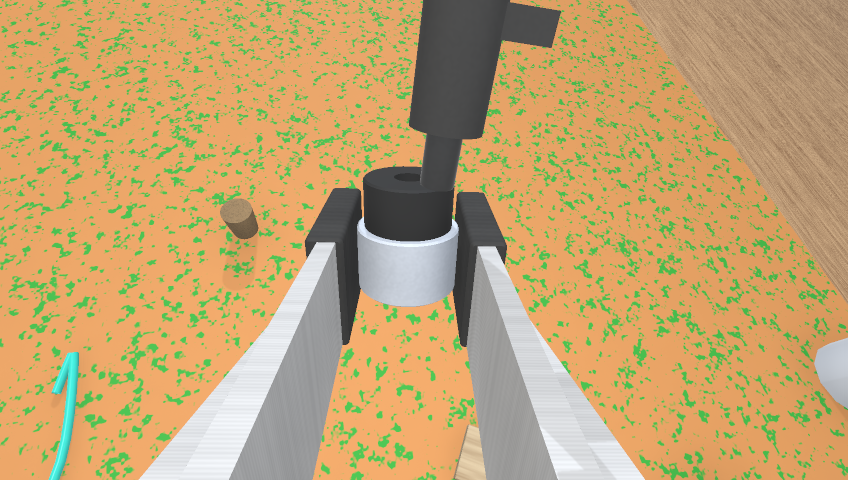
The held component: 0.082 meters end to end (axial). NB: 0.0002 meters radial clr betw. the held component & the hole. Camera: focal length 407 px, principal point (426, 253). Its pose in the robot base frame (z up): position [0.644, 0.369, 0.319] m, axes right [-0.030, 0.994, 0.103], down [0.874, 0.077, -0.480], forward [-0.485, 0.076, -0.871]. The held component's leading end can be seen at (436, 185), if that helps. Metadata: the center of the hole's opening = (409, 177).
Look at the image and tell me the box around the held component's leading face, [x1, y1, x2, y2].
[419, 179, 453, 191]
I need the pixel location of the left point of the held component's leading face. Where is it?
(419, 182)
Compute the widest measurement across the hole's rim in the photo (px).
30 px
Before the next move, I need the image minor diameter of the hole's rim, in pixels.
8 px
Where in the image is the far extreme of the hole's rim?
(409, 173)
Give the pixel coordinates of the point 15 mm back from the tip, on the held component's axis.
(452, 87)
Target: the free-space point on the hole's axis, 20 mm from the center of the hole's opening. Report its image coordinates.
(411, 66)
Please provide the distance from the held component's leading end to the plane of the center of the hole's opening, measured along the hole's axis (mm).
3.1 mm
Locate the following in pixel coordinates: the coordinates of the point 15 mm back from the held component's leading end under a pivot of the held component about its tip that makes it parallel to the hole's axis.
(441, 85)
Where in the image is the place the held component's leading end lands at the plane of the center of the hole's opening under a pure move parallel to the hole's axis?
(435, 203)
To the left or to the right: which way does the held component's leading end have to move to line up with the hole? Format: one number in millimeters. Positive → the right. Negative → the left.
-5.0
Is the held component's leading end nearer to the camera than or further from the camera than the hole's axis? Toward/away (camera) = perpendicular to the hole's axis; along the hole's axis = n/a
nearer
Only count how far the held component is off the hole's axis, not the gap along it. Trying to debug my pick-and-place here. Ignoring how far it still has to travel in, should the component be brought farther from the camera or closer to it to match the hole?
Farther
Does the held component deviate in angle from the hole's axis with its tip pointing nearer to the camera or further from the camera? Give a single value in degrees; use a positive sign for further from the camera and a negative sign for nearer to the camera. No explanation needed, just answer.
3
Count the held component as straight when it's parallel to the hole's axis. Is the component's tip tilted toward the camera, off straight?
No.
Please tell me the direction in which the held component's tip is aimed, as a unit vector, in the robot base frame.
[0.52, -0.04, -0.85]
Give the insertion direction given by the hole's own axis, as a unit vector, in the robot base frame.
[0.57, 0.06, -0.82]
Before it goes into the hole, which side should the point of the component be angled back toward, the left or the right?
It should be angled back toward the right.
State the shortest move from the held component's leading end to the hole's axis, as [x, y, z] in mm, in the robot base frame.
[-12.5, -4.5, -9.1]
